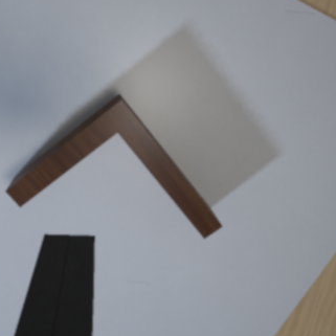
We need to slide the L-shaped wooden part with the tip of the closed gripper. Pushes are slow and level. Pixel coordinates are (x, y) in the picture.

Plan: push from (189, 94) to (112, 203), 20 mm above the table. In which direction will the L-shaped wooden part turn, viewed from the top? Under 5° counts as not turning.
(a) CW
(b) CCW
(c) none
a
